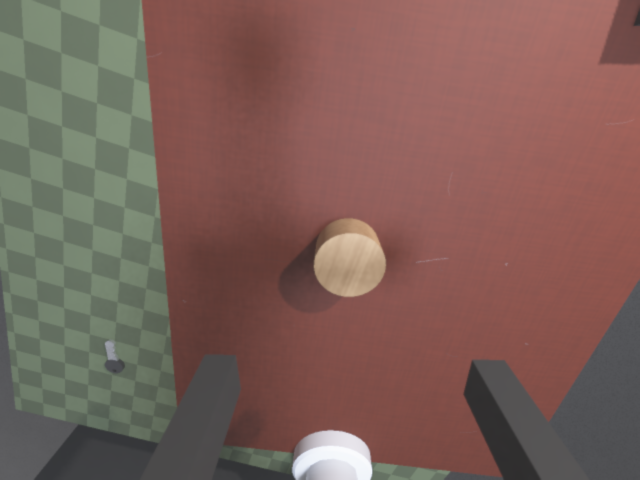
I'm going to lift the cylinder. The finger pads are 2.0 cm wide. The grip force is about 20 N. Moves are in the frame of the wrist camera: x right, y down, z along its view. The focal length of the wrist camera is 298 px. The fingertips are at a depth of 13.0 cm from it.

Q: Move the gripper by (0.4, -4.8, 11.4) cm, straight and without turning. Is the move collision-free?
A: Yes.
